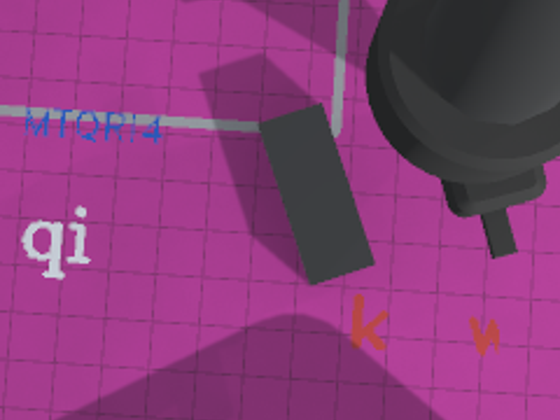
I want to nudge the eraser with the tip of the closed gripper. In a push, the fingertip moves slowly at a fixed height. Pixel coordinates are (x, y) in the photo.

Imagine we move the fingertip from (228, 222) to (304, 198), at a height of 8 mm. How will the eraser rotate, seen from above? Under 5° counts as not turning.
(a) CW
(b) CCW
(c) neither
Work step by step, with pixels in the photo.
In the photo, it goes mostly right.
The center of mass is at (316, 194).
The push's line passes through the center of mass.
Pushing right, through the center of mass, slides it with almost no turn.
Answer: c
